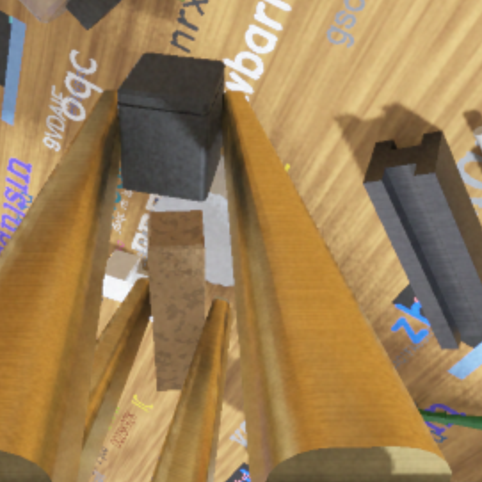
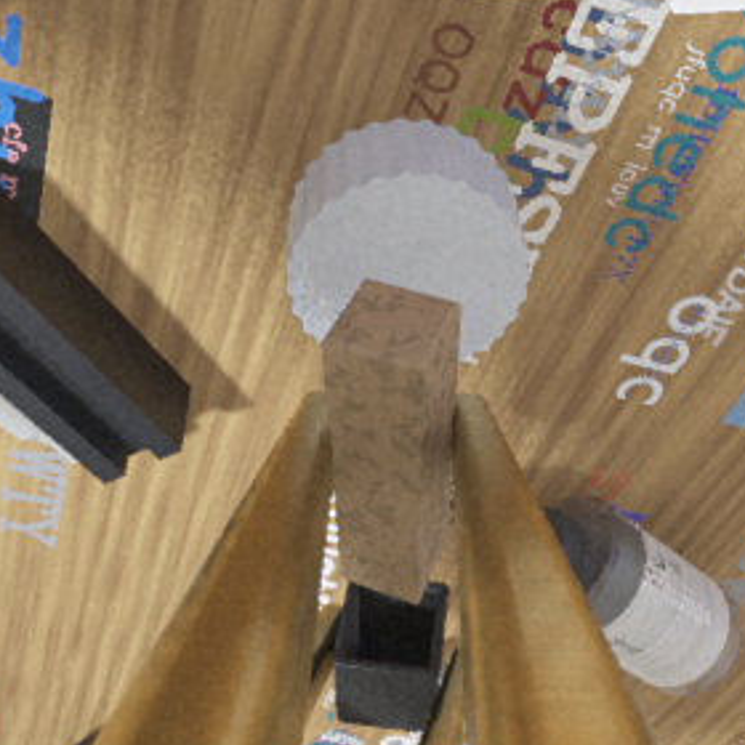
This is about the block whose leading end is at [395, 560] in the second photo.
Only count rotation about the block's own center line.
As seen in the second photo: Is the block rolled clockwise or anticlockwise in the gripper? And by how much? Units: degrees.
Clockwise, 22°

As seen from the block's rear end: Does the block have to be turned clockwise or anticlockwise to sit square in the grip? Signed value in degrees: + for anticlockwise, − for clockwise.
22

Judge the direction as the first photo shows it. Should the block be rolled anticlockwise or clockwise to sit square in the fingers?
Clockwise
